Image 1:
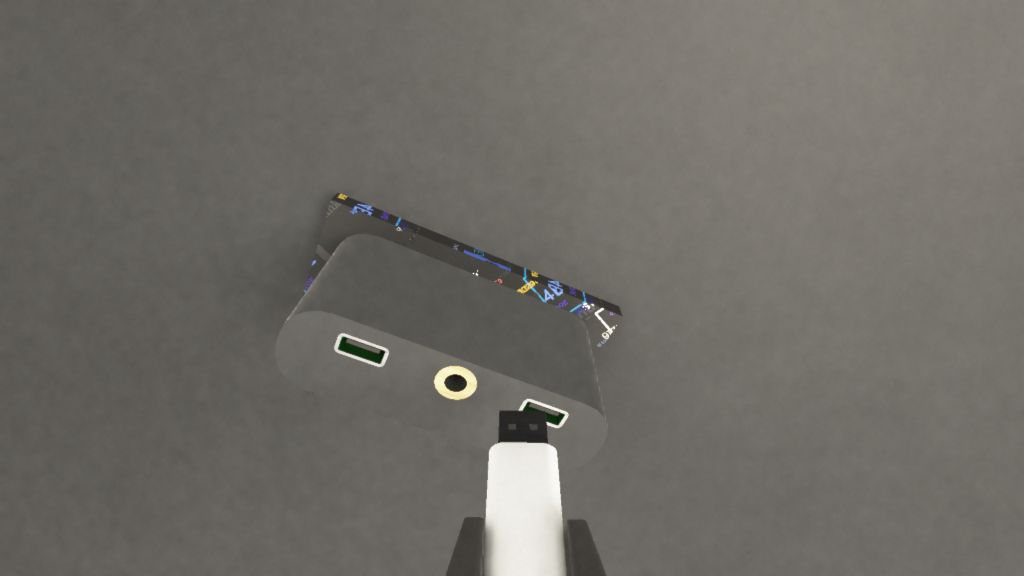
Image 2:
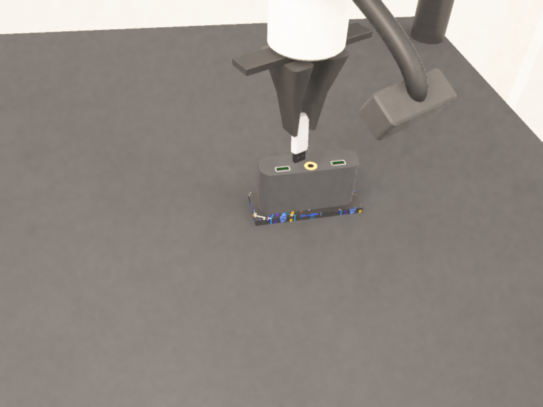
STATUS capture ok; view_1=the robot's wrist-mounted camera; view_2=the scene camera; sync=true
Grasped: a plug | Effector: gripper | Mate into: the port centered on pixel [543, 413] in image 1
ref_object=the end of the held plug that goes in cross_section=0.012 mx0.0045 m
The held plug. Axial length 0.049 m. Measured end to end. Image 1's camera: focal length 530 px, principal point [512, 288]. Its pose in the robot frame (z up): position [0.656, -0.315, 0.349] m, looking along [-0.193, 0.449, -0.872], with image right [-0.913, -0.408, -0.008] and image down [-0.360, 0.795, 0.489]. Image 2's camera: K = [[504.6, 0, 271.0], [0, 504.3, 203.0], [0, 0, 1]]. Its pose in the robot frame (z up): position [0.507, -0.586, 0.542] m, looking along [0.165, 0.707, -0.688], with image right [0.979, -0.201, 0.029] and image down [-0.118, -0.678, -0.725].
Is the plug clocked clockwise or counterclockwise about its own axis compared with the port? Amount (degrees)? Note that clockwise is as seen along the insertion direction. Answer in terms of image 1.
23° counterclockwise

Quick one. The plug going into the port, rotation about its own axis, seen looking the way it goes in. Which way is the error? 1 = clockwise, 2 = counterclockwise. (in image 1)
2

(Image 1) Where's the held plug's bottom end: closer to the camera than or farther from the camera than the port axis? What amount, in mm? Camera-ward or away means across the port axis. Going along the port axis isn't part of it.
16 mm closer

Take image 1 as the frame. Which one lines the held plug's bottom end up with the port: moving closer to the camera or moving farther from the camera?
farther

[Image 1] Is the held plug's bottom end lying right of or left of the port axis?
left

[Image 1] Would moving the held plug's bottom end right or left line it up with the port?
right

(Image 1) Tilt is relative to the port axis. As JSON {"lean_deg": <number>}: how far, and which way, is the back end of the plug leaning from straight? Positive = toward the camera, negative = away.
{"lean_deg": -3}

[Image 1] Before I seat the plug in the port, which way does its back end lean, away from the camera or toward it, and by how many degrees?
Away from the camera, by 3 degrees.
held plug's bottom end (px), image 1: [522, 416]
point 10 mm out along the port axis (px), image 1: [544, 437]
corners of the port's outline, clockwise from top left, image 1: [527, 400], [565, 414], [558, 425], [520, 412]
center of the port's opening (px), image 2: [282, 168]
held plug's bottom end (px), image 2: [298, 160]
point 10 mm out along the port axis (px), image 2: [283, 160]
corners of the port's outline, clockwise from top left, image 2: [275, 167], [288, 166], [289, 169], [276, 171]
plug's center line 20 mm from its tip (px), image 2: [299, 142]
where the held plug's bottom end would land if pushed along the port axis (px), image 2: [297, 174]
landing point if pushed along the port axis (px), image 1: [521, 373]

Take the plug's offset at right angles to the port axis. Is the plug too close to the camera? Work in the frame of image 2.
Yes.

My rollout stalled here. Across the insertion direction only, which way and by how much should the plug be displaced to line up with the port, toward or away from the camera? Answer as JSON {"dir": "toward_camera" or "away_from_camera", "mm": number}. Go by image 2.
{"dir": "away_from_camera", "mm": 8}
